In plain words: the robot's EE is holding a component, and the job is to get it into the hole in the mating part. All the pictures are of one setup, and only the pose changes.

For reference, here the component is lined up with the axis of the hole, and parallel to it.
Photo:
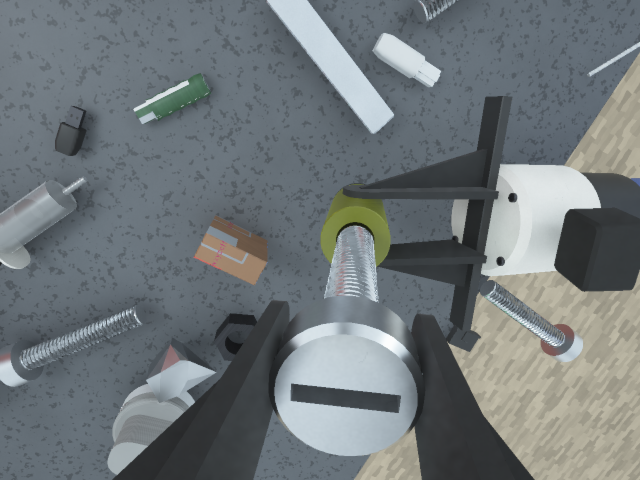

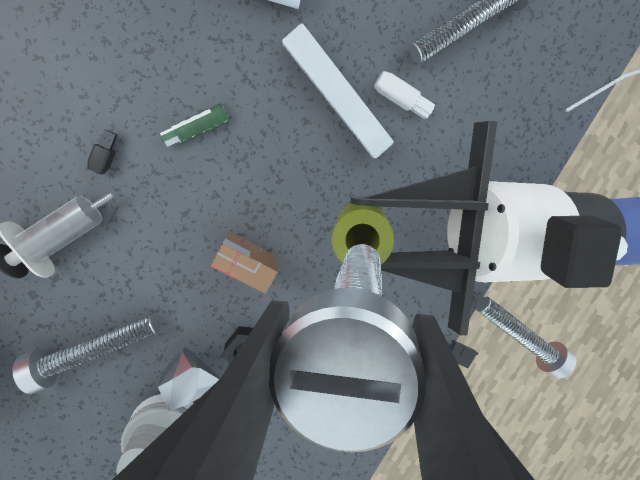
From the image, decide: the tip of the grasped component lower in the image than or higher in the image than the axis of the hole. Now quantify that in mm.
Lower, 4.4 mm
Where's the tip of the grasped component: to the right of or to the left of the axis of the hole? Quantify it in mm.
Left, 0.2 mm
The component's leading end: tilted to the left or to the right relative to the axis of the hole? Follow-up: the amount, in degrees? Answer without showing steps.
Right, 2 degrees
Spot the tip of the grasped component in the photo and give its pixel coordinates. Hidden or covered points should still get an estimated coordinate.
(362, 261)
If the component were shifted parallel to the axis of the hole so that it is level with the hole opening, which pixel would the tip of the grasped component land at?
(361, 249)

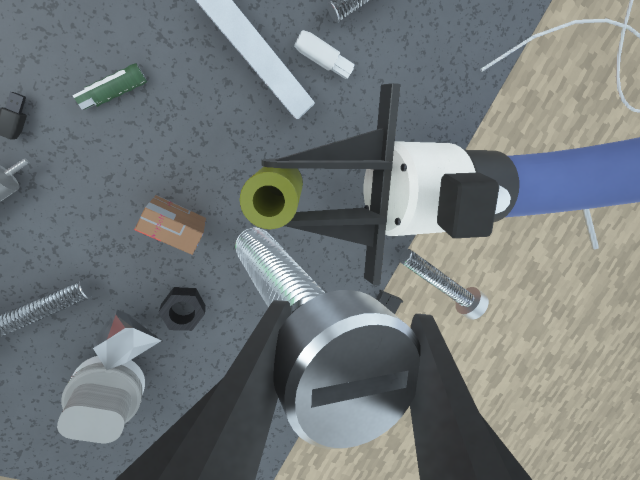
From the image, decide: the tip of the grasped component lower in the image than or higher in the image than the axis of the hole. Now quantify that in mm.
Lower, 9.5 mm
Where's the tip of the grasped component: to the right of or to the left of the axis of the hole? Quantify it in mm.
Left, 1.2 mm
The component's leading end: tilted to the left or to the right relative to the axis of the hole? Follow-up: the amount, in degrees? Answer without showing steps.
Left, 21 degrees
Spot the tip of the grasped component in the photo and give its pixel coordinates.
(253, 244)
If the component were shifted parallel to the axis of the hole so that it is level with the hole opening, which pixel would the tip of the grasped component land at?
(267, 218)

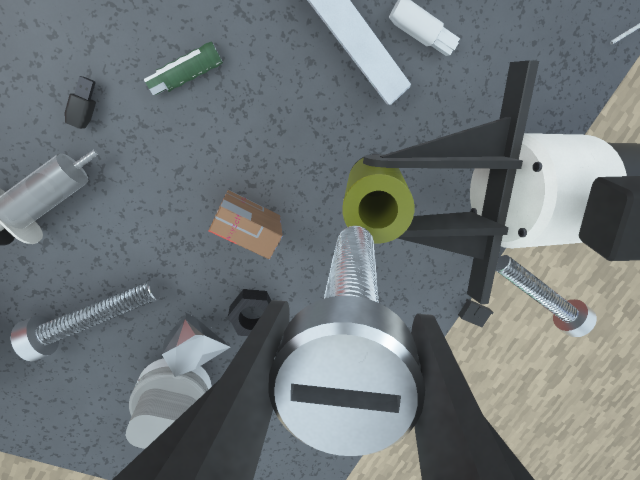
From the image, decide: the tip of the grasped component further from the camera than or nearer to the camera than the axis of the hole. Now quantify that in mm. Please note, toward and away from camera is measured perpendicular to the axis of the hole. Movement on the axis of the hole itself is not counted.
Further, 13.1 mm
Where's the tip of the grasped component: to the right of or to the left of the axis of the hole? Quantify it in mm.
Left, 9.9 mm
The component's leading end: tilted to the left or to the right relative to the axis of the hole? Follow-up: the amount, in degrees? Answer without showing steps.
0 degrees
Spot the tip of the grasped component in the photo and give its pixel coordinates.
(355, 242)
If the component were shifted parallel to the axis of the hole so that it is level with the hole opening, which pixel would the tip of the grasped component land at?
(355, 239)

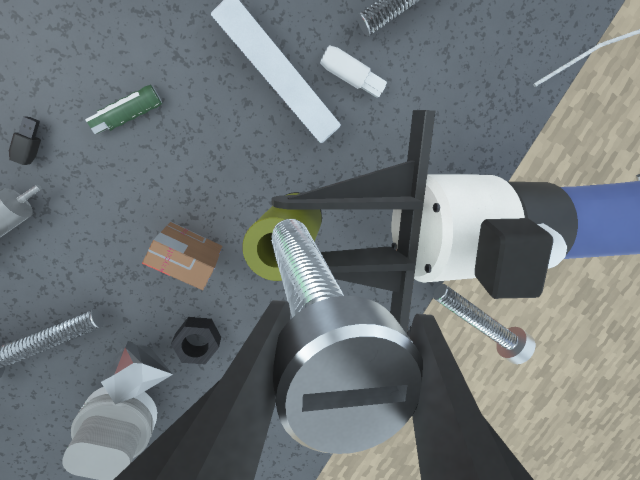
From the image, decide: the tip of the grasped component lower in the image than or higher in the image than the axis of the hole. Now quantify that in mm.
Higher, 9.7 mm
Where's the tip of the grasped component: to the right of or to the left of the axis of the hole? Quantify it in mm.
Right, 8.6 mm
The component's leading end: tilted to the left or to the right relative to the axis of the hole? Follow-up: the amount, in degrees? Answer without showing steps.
Left, 17 degrees
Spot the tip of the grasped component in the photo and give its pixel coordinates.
(289, 235)
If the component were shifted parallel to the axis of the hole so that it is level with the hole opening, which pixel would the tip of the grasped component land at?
(293, 230)

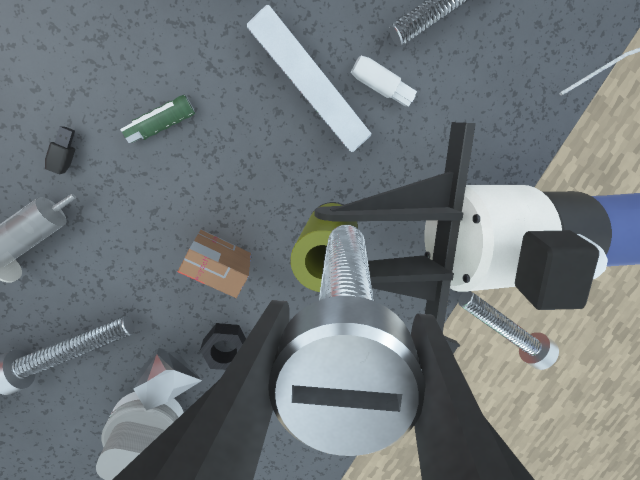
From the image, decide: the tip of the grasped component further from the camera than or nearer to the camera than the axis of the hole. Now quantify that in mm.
Nearer, 14.9 mm
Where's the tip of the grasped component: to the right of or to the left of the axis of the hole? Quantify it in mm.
Right, 8.1 mm
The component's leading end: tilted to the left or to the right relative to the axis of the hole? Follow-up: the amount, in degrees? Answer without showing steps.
Left, 2 degrees
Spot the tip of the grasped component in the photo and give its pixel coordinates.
(346, 241)
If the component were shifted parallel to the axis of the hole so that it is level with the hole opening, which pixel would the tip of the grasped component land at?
(346, 235)

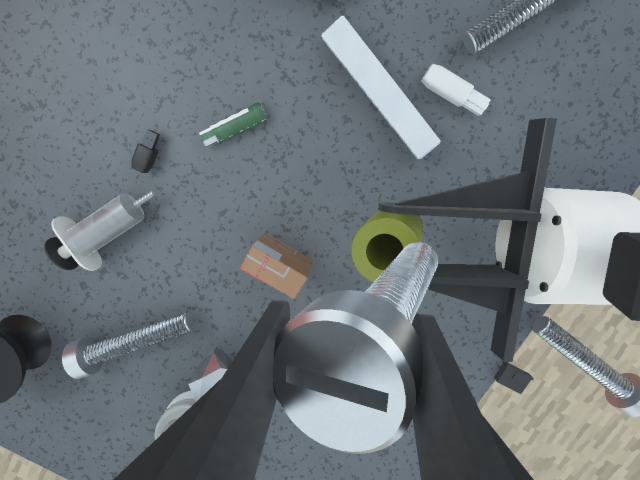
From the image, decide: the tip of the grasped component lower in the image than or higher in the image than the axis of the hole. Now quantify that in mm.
Lower, 0.7 mm
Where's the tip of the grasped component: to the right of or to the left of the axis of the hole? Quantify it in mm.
Right, 15.1 mm
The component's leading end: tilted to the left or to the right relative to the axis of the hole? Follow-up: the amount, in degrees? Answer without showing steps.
Right, 7 degrees
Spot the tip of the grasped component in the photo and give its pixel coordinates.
(419, 259)
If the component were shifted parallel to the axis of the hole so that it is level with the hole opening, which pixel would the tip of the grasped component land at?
(419, 255)

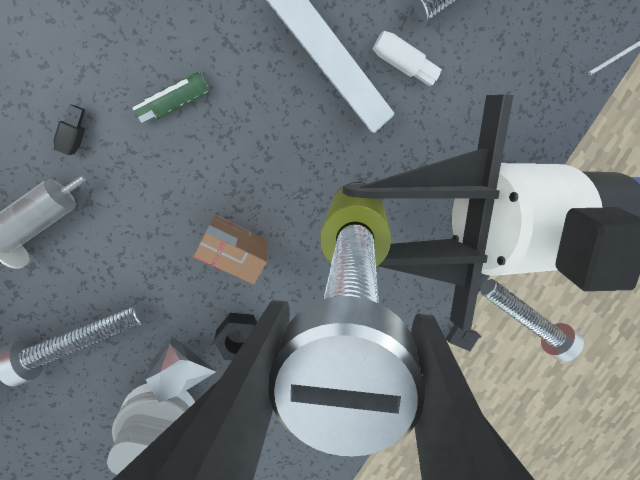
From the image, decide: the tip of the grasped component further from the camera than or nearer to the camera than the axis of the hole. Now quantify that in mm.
0.0 mm
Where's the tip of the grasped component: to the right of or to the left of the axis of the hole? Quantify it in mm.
0.0 mm
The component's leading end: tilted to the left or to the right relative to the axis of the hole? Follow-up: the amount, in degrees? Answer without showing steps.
0 degrees
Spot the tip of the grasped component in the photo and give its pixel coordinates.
(355, 241)
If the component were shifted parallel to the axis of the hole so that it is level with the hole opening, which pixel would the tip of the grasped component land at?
(355, 240)
